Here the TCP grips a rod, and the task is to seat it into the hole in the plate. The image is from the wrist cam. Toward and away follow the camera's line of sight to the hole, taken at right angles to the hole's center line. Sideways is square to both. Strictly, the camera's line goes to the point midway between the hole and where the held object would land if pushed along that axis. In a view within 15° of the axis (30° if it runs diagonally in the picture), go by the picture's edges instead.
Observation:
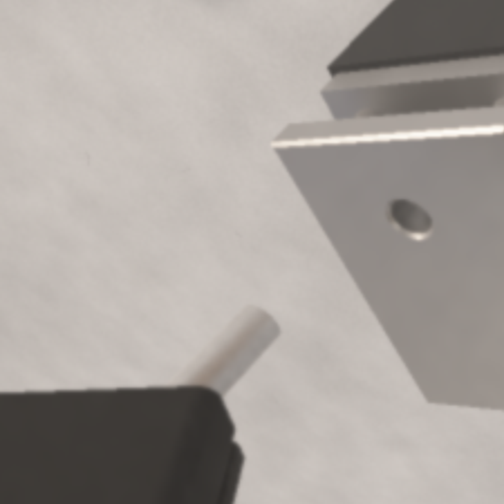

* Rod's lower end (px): (261, 321)
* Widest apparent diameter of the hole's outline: 46 px
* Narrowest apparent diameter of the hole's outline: 28 px
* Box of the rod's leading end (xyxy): [242, 304, 280, 338]
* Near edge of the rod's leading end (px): (267, 312)
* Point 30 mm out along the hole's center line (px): (261, 434)
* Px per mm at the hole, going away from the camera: 5.4
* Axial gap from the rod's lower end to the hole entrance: 2.11 cm
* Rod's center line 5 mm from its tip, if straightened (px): (230, 361)
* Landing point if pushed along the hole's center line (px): (367, 185)
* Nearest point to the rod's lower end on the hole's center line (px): (313, 359)

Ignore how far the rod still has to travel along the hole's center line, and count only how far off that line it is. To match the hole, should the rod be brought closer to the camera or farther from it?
Farther
